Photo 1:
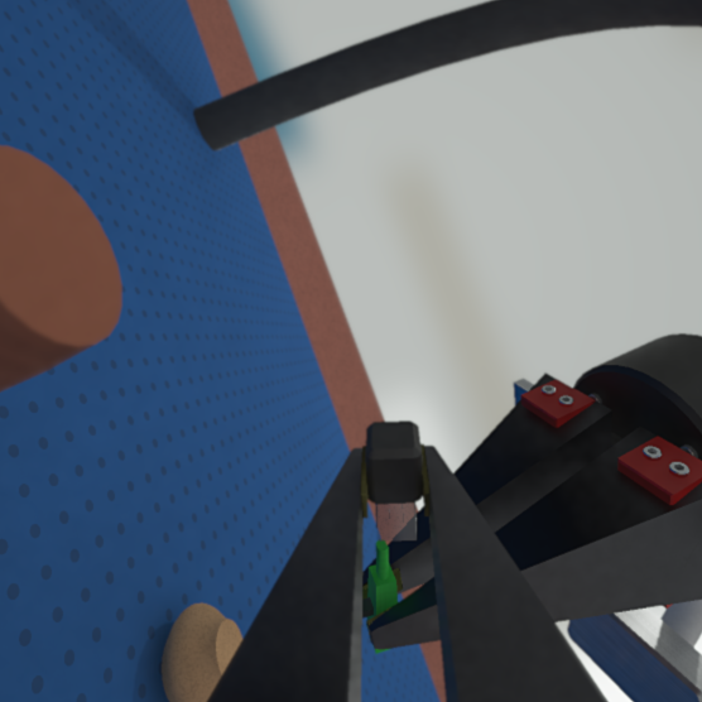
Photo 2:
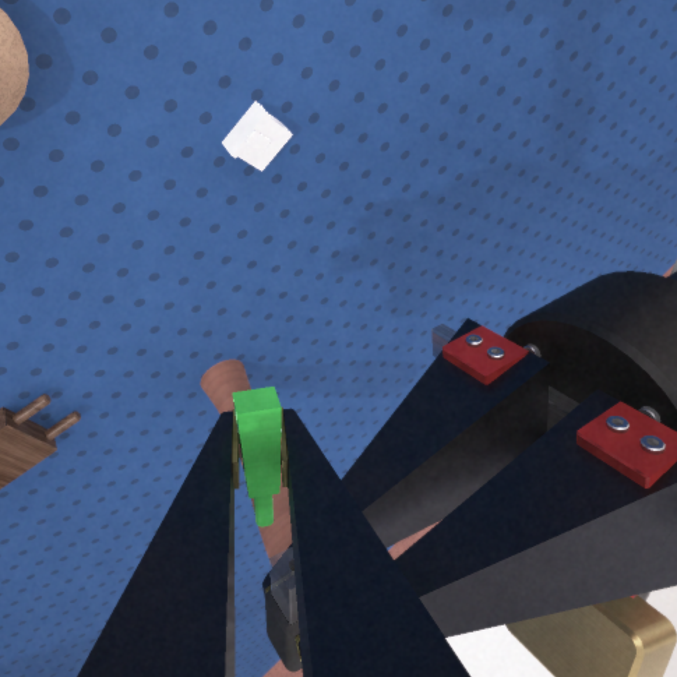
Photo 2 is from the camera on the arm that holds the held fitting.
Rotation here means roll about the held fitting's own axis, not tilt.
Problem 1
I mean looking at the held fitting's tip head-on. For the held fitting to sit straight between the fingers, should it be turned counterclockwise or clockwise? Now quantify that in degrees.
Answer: counterclockwise, 8°
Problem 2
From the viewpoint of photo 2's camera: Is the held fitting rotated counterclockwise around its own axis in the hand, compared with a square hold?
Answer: yes
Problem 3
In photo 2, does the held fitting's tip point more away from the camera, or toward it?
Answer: away
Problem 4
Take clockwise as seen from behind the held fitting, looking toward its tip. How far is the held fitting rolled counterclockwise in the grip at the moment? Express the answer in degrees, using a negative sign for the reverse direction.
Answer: 8
